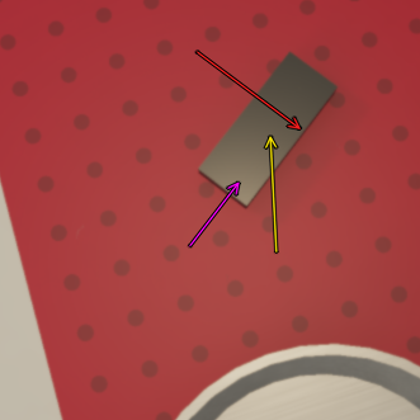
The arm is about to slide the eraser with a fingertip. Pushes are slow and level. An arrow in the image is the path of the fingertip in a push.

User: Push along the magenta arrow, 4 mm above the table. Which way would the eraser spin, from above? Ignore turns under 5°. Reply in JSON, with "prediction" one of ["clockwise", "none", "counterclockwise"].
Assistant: {"prediction": "none"}
